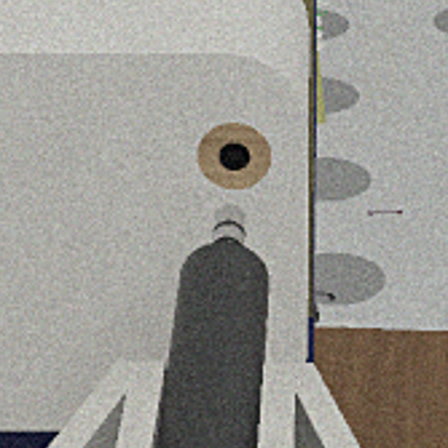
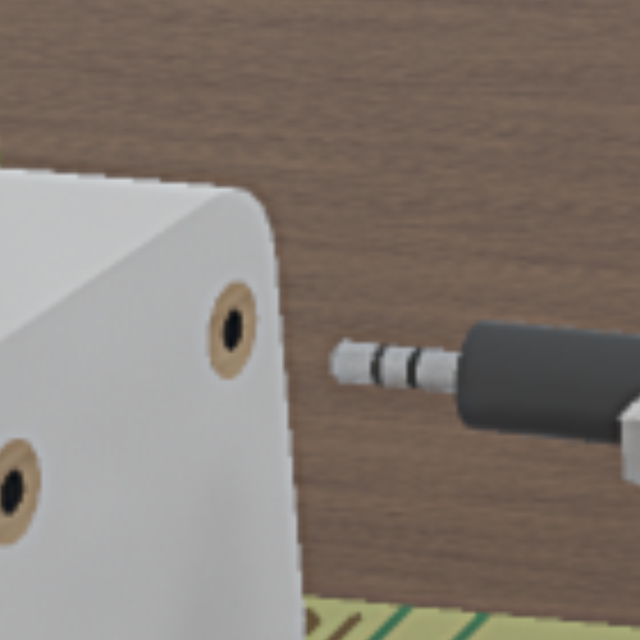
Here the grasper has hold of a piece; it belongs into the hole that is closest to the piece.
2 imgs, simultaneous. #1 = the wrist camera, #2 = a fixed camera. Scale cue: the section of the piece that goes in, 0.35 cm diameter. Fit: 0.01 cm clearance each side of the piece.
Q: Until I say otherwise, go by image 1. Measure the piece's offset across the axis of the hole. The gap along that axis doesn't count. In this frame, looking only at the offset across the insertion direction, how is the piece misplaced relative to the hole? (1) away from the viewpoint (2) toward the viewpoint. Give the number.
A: 1
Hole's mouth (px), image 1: (234, 156)
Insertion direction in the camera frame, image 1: [0.03, -0.58, 0.82]
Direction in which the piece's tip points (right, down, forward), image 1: [0.03, -0.58, 0.82]
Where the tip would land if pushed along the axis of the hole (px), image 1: (234, 171)
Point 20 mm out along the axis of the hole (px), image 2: (432, 349)
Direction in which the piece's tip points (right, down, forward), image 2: [-0.94, -0.01, 0.35]
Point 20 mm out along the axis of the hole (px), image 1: (225, 243)
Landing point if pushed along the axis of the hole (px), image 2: (234, 350)
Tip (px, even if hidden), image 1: (230, 215)
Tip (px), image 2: (337, 360)
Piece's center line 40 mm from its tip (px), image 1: (210, 424)
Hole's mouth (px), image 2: (232, 329)
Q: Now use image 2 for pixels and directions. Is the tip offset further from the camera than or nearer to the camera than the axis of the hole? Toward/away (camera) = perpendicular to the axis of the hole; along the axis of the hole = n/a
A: Further
